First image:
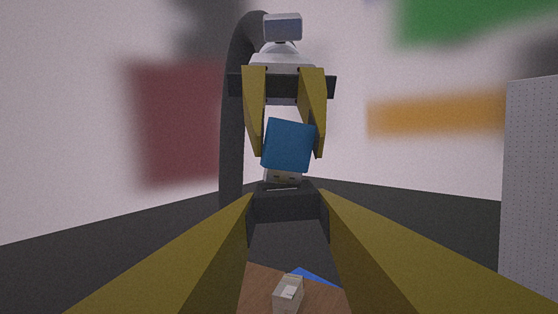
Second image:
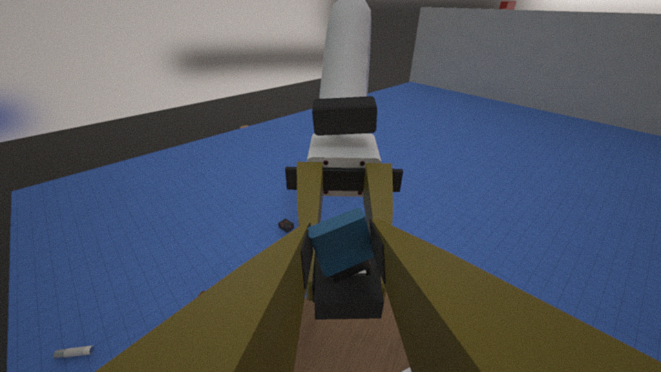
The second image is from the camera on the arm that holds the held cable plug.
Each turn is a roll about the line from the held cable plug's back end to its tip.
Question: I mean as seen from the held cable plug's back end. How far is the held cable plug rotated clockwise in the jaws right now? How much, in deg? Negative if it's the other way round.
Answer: -16
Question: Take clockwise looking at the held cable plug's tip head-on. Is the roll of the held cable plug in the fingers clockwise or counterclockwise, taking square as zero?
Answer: clockwise
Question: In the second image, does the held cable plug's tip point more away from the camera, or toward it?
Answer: away
